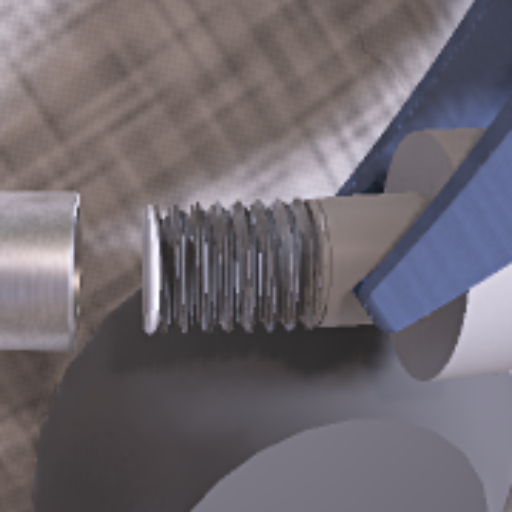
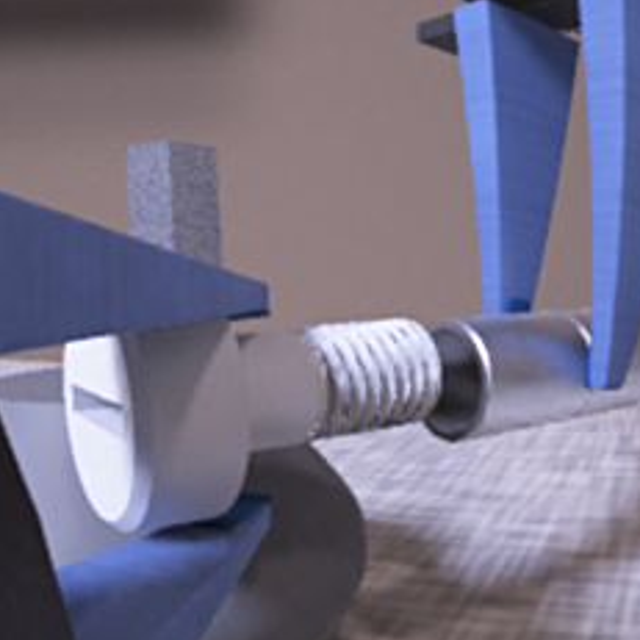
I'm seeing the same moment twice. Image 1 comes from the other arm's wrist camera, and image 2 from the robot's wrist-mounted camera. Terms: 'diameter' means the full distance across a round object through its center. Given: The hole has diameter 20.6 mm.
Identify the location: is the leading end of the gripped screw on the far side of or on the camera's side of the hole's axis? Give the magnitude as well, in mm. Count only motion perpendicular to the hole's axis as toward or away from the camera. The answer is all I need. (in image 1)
3.1 mm to the camera's side
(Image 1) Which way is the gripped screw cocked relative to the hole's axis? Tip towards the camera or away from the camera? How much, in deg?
1° towards
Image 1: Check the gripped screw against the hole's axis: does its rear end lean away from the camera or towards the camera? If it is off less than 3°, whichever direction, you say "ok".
ok
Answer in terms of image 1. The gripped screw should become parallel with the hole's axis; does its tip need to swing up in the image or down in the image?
up
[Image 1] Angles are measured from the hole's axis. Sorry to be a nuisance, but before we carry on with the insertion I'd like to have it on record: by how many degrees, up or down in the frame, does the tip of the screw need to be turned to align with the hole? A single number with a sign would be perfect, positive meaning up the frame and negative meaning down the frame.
+2°
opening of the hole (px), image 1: [77, 271]
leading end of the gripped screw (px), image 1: [144, 269]
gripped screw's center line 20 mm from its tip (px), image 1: [274, 264]
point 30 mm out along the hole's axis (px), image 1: [268, 271]
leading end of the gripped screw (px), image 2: [408, 371]
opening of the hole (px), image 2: [445, 381]
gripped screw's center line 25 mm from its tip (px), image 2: [295, 386]
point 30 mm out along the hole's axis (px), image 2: [317, 395]
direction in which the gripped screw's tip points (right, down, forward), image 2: [0.88, -0.03, 0.47]
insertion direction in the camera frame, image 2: [0.90, -0.01, 0.44]
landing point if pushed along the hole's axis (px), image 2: [449, 366]
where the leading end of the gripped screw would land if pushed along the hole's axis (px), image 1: [76, 269]
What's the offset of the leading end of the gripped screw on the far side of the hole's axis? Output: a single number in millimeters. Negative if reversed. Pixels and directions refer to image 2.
-1.5
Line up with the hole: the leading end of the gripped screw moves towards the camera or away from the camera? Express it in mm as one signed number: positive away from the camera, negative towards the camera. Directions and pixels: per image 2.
+1.5
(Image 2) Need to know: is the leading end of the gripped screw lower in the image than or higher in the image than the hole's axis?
higher
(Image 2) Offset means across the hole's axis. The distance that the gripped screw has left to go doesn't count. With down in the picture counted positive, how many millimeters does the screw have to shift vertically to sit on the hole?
2.7 mm
